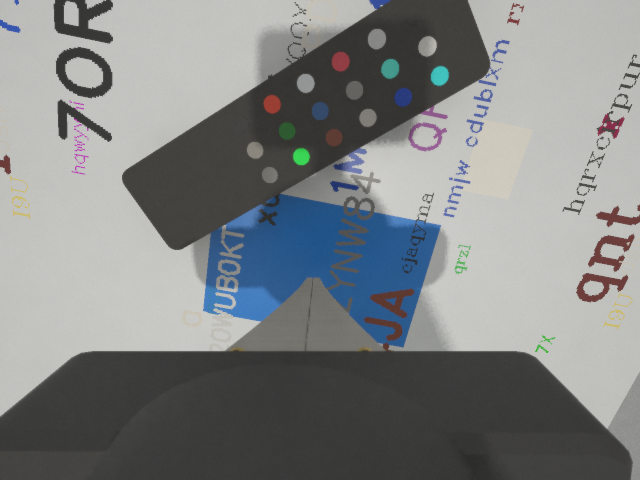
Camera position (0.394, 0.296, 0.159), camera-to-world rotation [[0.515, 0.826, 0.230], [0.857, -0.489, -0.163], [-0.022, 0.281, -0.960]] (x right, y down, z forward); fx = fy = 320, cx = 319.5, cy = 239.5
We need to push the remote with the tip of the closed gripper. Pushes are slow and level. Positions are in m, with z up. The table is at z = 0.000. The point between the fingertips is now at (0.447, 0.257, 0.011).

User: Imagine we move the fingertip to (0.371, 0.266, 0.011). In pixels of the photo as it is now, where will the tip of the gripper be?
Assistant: (240, 136)

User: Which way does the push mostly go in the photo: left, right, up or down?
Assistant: up

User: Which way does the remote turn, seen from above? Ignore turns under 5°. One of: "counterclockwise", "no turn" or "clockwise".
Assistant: clockwise
